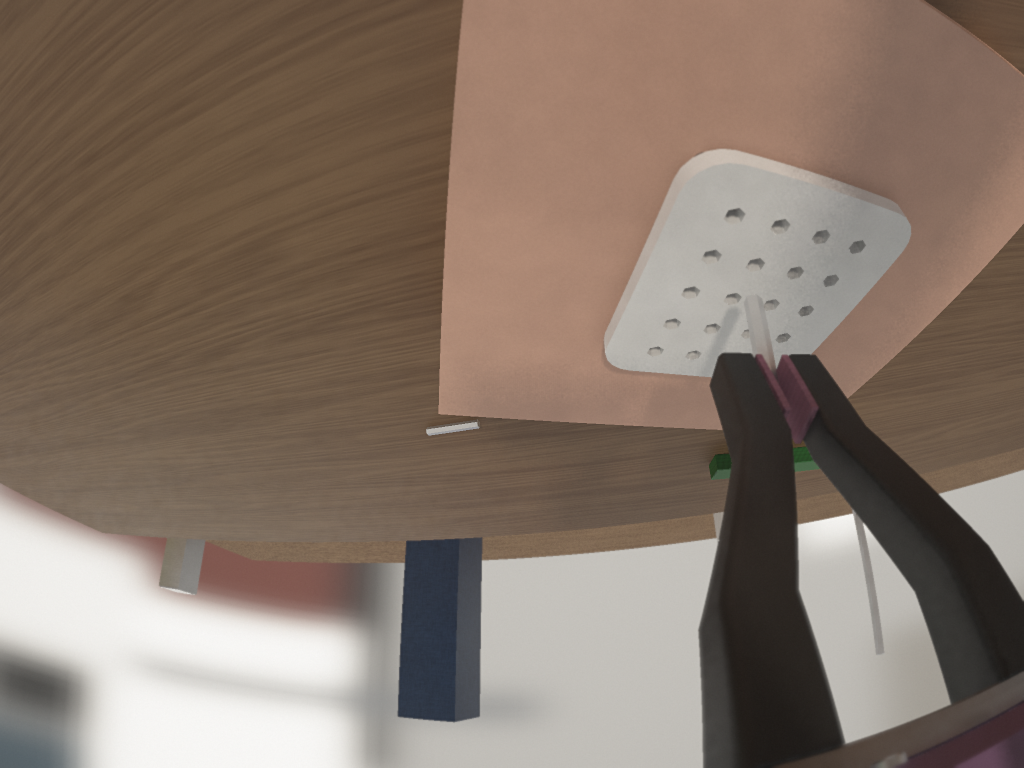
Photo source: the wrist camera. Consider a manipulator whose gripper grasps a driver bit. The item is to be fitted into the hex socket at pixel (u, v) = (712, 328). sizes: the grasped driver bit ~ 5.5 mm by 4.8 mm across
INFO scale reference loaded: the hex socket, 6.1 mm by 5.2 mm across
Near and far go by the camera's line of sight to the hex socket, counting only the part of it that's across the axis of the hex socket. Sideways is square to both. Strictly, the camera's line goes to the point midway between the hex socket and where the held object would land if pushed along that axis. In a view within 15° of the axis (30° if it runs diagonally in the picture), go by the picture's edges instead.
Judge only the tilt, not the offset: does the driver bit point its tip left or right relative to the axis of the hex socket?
right

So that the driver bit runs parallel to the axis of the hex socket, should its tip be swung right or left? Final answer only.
left

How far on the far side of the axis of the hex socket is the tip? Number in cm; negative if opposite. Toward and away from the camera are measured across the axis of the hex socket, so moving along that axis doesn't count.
-2.05

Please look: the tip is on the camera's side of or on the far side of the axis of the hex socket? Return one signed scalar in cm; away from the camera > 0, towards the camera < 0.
-2.05

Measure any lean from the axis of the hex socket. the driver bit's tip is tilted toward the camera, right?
no
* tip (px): (752, 299)
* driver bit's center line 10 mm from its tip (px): (758, 327)
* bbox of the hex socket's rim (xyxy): [703, 323, 720, 334]
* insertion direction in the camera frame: [0.00, -0.85, 0.52]
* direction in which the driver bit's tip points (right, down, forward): [0.12, -0.84, 0.53]
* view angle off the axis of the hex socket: 56°
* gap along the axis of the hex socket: 0.85 cm
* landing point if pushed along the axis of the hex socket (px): (745, 277)
